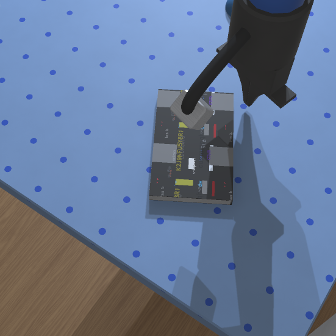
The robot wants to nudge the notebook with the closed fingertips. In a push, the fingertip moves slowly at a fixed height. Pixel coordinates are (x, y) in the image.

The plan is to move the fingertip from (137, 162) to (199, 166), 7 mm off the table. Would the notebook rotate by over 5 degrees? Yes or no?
Yes
